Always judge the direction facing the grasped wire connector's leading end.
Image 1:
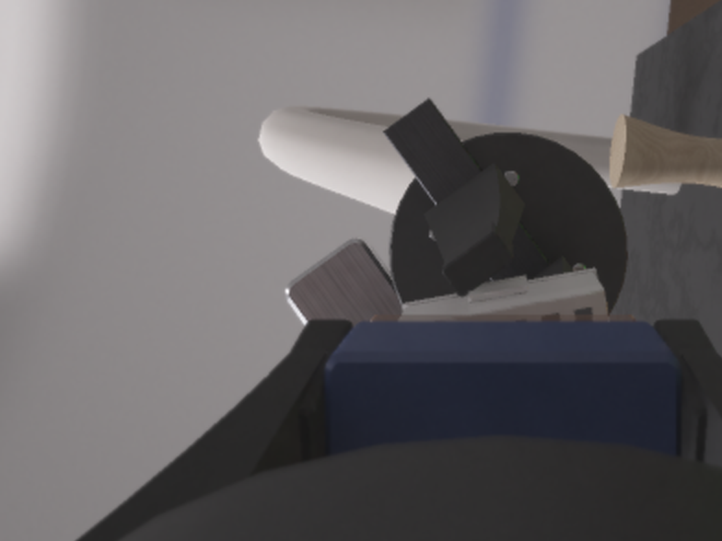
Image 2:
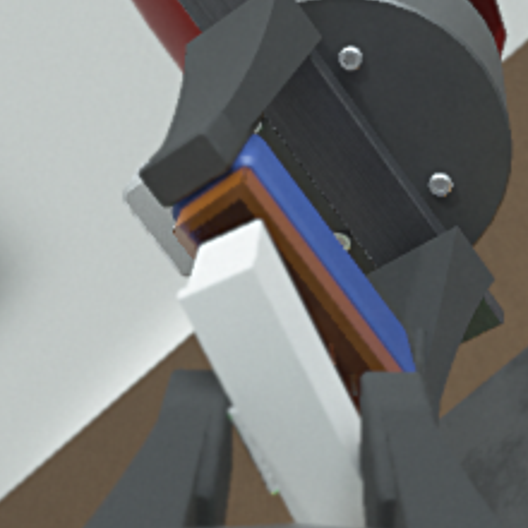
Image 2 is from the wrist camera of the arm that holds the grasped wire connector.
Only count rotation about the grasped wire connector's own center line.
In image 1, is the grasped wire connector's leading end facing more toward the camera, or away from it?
toward
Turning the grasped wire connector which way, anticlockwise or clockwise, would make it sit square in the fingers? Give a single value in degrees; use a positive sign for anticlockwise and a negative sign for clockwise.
26
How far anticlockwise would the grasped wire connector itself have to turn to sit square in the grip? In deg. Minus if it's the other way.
26
